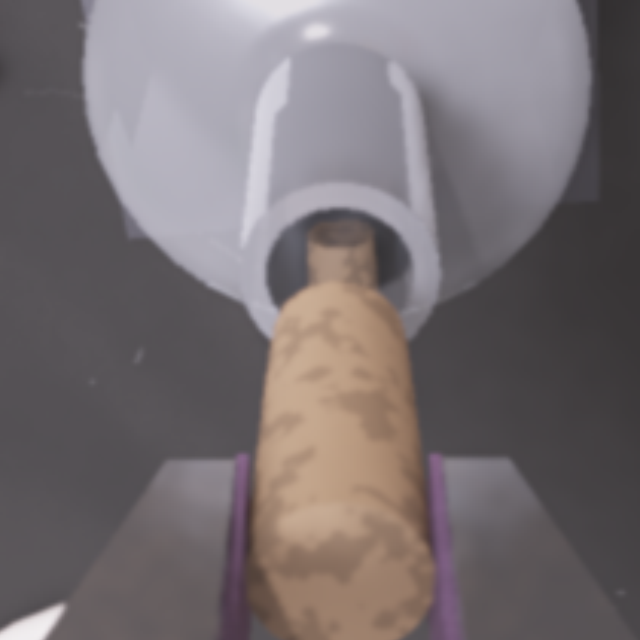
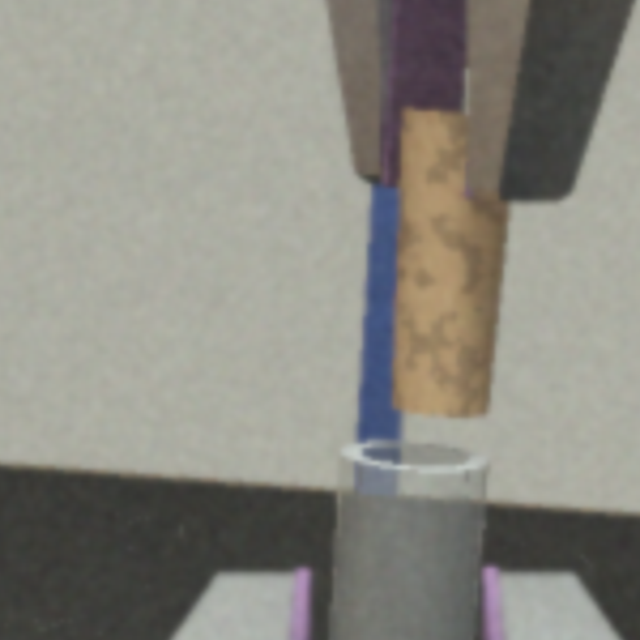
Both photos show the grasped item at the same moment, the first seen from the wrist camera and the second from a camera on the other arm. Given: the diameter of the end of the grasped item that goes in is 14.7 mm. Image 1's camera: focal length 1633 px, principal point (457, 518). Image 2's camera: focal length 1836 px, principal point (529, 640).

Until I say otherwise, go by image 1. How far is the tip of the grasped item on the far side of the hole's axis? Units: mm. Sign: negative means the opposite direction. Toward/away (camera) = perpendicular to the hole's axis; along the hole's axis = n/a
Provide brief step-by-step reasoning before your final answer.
Image 1: tip at (339, 342), hole at (339, 276)
Image 2: tip at (440, 409), hole at (414, 456)
Let g be the gap along the axis, d the offset away from image 1's camera, and s the offset to the right in image 1
s ≈ -0.1 mm
In image 1 it looks 6.6 mm out along the axis: 0.45 g + 0.89 d = 6.6
In image 2 it looks 6.8 mm out along the axis: 0.98 g + 0.12 d + 0.14 s = 6.8
Solving: g = 6.4 mm, d = 4.2 mm
Answer: 4.2
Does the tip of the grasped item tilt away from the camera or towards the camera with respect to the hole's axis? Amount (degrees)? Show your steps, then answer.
Tip at (339, 342)
30 mm back along its center line: (339, 513)
If it were straight, that would be at (338, 513)
The difference has a component of 0.0 px away from the camera
At about 9.53 px/mm, that's 0.0 / 9.53 = 0.0 mm
Its rear end leans asin(0.0 / 30) = 0° that way
Answer: 0°
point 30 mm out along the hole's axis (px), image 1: (339, 432)
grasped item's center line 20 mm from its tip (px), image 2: (450, 263)
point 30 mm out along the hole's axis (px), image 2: (429, 236)
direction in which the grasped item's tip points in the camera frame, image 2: [-0.08, 0.96, 0.27]
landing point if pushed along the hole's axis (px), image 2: (437, 454)
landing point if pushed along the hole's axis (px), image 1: (339, 312)
